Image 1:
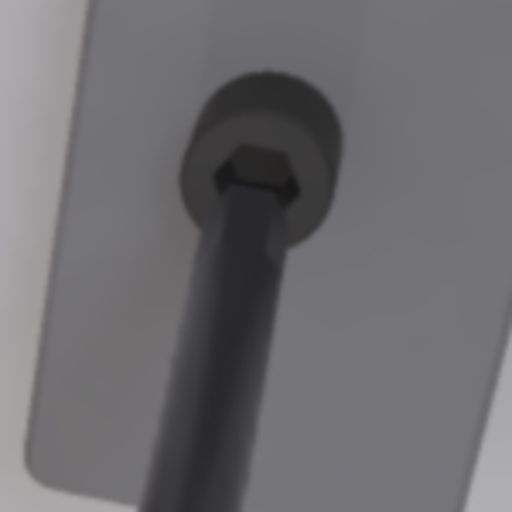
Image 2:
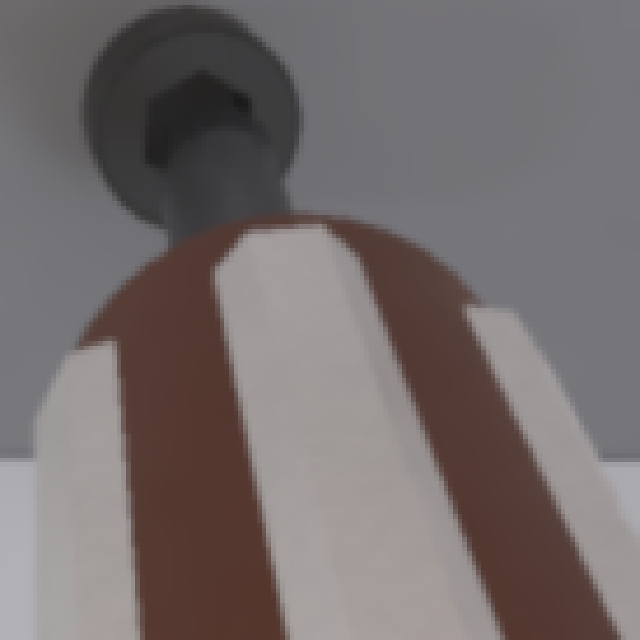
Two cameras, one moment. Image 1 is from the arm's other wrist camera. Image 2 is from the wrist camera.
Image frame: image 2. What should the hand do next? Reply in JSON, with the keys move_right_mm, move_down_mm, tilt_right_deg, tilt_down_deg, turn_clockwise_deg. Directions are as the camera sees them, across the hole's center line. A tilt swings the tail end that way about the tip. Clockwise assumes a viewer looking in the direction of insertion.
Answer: {"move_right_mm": 0.0, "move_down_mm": -0.1, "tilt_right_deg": 4, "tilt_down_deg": -2, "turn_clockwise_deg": -1}
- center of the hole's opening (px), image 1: (256, 184)
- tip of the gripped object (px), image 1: (248, 219)
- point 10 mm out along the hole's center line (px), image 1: (242, 235)
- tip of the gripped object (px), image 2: (212, 152)
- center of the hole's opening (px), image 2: (198, 131)
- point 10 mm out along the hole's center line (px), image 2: (219, 160)
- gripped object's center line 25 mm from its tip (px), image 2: (235, 251)
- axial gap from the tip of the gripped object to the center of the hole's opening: 6.9 mm
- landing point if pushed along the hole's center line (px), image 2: (198, 132)
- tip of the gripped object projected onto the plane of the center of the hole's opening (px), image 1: (257, 184)
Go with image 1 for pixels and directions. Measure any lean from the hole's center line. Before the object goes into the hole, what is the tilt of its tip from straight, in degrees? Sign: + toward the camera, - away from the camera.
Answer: +4°
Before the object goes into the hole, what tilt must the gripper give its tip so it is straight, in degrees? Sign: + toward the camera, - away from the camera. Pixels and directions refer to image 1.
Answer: -4°
